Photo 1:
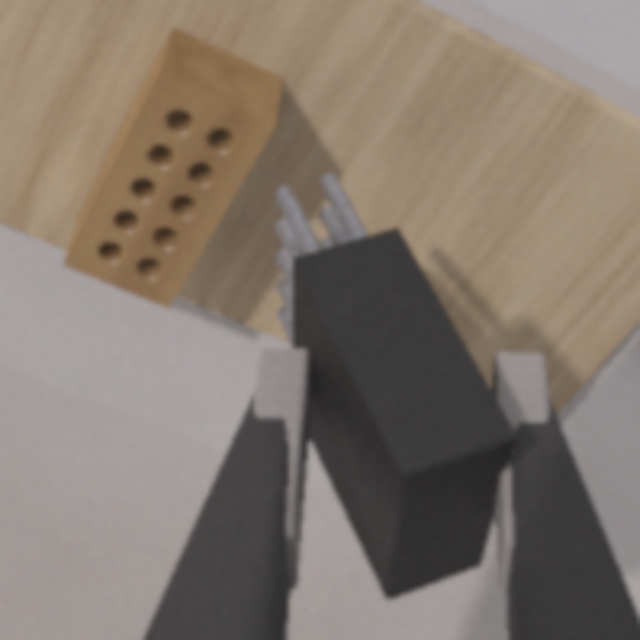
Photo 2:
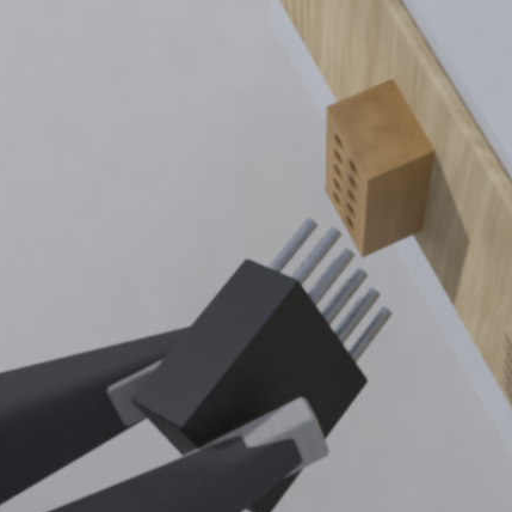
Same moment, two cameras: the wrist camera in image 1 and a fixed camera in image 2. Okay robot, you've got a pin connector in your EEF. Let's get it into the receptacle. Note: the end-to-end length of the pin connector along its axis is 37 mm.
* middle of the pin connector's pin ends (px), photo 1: (304, 248)
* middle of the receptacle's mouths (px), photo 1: (163, 198)
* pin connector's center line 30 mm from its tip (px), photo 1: (416, 465)
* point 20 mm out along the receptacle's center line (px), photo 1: (138, 306)
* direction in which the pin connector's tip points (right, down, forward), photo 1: [-0.42, -0.77, 0.48]
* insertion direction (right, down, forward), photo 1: [-0.03, -0.67, 0.74]
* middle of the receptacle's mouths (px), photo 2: (345, 185)
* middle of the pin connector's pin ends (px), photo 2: (350, 267)
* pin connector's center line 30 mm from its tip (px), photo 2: (230, 421)
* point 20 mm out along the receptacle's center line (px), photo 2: (233, 235)
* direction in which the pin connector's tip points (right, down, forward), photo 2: [0.57, -0.74, 0.36]
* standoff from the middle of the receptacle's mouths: 6.9 mm
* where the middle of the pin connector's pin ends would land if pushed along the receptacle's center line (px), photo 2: (390, 249)
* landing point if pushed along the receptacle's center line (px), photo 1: (307, 213)

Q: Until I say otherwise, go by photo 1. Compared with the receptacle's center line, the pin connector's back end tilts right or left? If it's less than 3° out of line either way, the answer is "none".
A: right

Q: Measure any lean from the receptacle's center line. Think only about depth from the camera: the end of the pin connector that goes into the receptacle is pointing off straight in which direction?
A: Toward the camera

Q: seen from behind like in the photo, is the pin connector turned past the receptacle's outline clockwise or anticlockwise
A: anticlockwise

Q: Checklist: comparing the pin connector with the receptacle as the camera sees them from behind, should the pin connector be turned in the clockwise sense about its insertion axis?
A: Yes
